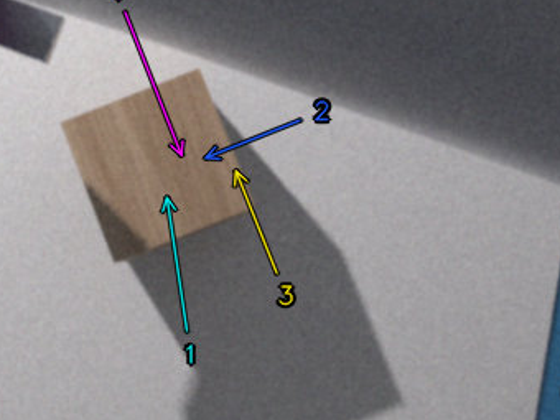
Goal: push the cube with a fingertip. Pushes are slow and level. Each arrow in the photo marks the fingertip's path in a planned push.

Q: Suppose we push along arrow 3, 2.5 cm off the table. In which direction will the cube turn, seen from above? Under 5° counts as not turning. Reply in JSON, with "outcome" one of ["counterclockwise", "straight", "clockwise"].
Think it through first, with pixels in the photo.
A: The push goes from [276, 273] to [236, 171].
In the photo, it goes mostly up.
The center of mass is at [161, 169].
The push's line passes right of the center of mass.
Pushing up, right of the center of mass, turns it counterclockwise.
Answer: {"outcome": "counterclockwise"}
